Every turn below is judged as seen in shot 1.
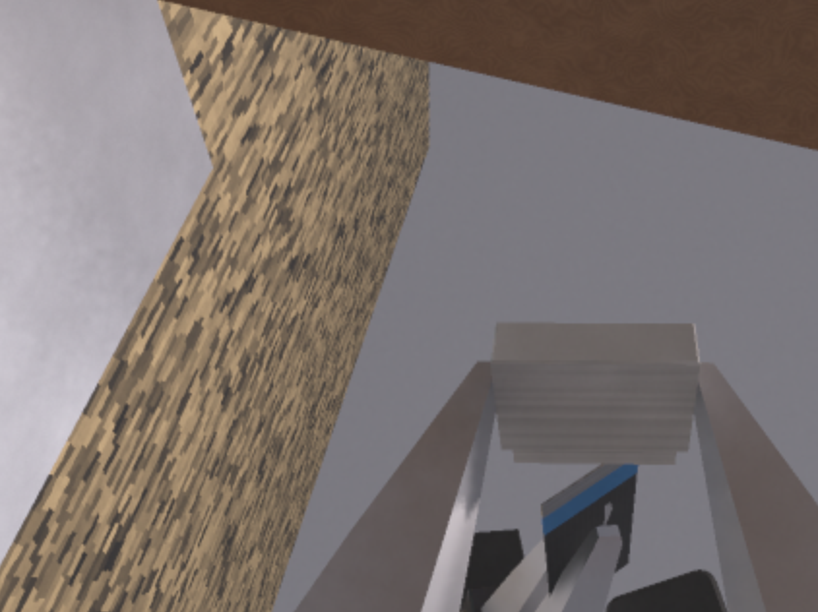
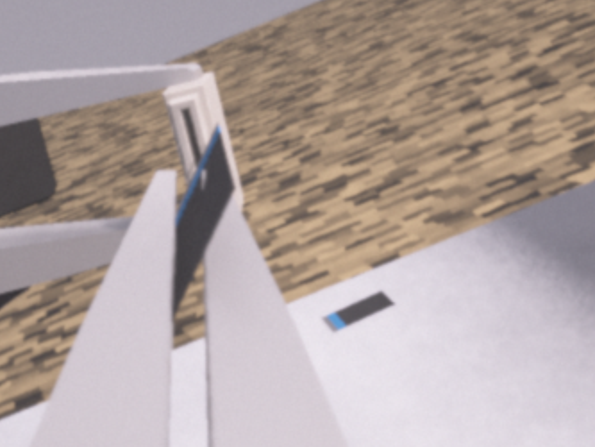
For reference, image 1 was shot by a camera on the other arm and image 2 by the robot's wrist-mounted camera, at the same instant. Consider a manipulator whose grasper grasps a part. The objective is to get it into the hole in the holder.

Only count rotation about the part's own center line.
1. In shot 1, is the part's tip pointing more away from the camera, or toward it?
toward
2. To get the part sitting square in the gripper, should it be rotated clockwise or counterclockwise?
clockwise
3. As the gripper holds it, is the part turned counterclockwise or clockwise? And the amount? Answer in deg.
counterclockwise, 24°
